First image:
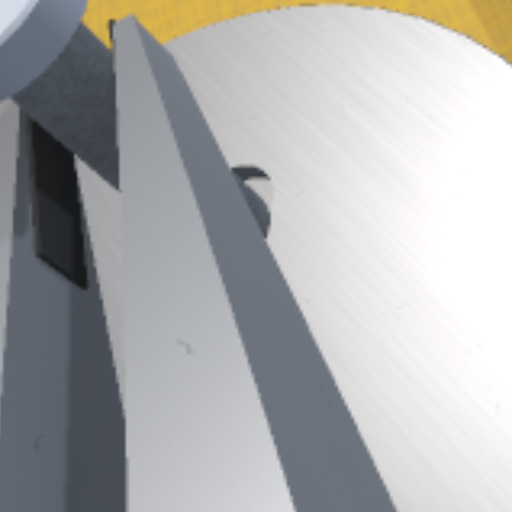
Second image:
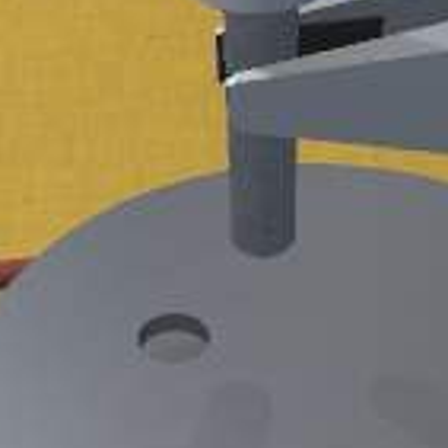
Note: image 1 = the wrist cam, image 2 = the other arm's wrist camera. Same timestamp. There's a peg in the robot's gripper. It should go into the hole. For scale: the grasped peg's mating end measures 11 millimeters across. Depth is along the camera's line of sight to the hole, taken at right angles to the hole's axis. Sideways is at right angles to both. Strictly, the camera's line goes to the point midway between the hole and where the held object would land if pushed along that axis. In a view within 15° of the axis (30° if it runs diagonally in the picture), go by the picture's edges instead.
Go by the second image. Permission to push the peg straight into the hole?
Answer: Not yet. Move the peg 15.8 mm to the left and 7.1 mm toward the viewer. Then push it straight in.
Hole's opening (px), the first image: [234, 203]
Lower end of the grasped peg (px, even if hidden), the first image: [237, 235]
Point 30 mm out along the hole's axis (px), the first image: [125, 104]
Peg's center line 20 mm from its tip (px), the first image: [156, 162]
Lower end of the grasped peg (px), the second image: [263, 242]
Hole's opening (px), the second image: [173, 337]
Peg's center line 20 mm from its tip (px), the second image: [262, 146]
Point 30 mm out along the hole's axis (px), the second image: [167, 202]
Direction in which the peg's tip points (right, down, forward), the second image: [0.10, 0.74, 0.66]
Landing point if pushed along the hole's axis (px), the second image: [261, 309]
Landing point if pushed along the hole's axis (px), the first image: [289, 280]
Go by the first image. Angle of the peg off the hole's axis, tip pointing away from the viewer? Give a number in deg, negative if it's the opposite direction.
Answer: -1.1
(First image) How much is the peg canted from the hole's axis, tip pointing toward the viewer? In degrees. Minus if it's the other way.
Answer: 1.1
